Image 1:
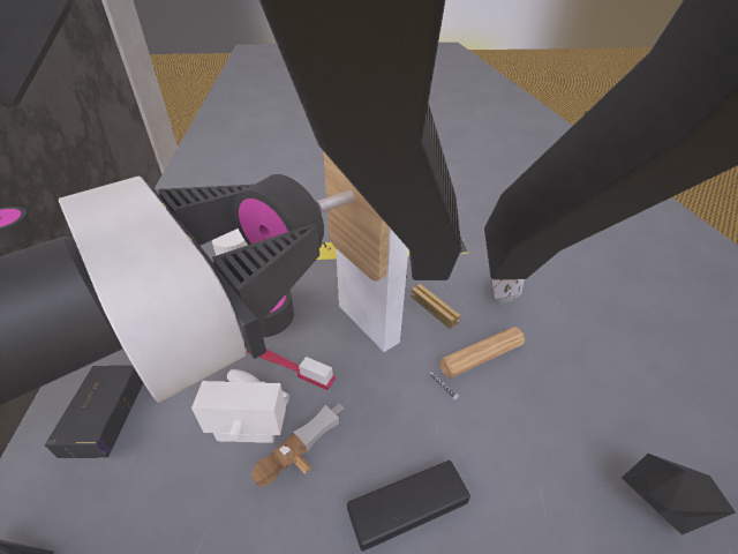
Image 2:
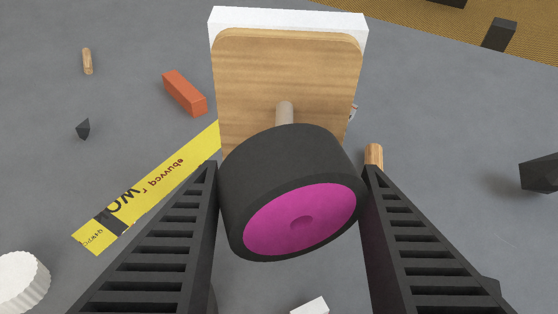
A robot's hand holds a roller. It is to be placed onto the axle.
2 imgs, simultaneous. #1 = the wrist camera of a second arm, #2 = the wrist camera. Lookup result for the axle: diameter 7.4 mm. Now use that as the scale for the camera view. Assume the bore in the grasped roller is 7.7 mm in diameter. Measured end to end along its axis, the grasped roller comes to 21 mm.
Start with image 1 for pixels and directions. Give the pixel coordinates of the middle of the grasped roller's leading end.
x=292, y=213
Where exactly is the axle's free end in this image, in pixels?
x=318, y=207
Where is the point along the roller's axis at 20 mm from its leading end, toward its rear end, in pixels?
x=266, y=230
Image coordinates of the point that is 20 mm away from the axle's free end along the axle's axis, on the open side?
x=286, y=218
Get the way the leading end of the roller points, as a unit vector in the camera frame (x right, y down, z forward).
[0.55, -0.55, 0.62]
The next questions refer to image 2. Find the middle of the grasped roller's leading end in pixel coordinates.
x=279, y=172
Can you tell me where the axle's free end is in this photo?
x=283, y=144
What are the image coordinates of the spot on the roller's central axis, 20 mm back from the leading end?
x=299, y=219
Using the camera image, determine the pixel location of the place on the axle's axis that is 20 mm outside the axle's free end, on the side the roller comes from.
x=283, y=184
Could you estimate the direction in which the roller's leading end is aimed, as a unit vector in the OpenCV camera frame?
[-0.31, -0.70, 0.64]
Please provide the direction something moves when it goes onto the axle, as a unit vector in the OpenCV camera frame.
[0.02, -0.72, 0.70]
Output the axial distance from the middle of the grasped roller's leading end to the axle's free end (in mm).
15.7 mm
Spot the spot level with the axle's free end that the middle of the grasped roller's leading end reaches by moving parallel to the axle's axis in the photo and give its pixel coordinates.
x=280, y=141
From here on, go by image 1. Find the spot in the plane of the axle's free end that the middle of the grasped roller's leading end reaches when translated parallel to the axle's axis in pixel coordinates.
x=316, y=204
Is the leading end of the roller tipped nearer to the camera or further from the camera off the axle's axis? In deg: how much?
further, 15.9°
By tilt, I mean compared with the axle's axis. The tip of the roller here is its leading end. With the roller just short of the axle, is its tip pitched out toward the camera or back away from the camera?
Back away from the camera
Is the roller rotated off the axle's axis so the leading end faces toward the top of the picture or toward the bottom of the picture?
up
